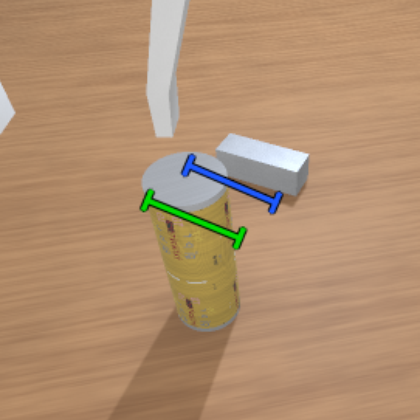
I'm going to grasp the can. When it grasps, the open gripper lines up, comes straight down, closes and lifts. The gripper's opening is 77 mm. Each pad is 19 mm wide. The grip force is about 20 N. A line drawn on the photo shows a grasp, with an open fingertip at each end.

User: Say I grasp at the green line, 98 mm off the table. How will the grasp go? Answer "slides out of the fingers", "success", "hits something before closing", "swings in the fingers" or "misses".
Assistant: success
